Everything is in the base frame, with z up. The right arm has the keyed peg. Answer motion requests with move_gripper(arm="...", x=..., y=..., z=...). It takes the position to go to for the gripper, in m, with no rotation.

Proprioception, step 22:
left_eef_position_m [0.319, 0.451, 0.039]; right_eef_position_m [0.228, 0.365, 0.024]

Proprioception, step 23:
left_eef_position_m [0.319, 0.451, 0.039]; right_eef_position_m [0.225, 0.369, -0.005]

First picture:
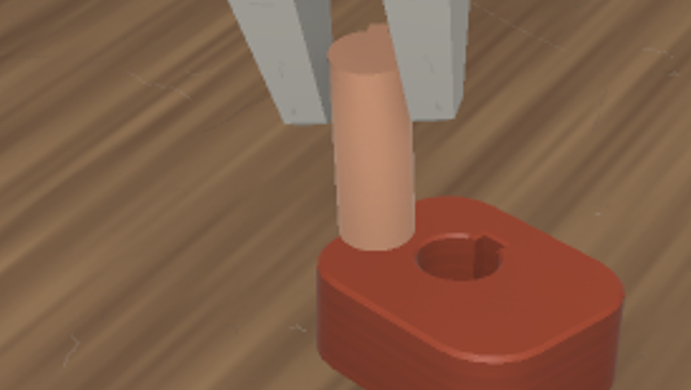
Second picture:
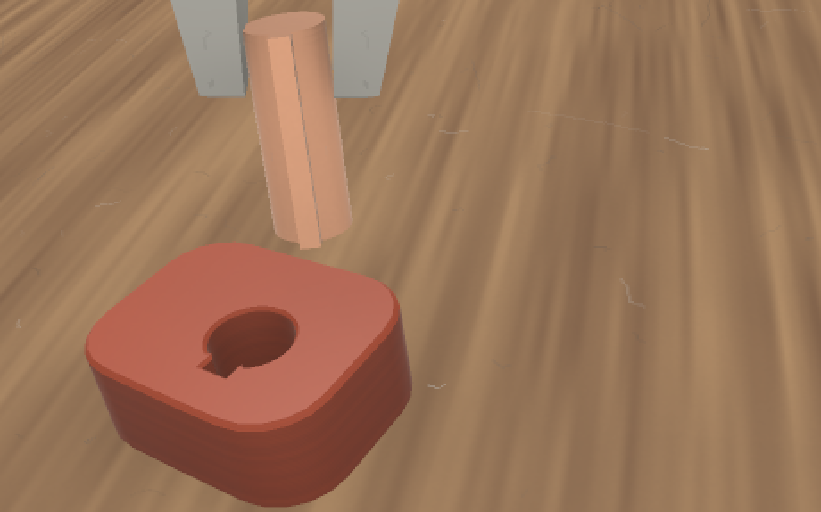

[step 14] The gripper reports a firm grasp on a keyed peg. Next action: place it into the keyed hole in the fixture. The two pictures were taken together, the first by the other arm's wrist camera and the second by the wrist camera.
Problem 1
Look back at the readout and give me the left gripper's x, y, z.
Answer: [0.319, 0.451, 0.039]

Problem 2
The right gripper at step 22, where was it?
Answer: [0.228, 0.365, 0.024]

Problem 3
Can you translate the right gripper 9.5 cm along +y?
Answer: move_gripper(arm="right", x=0.225, y=0.464, z=-0.005)
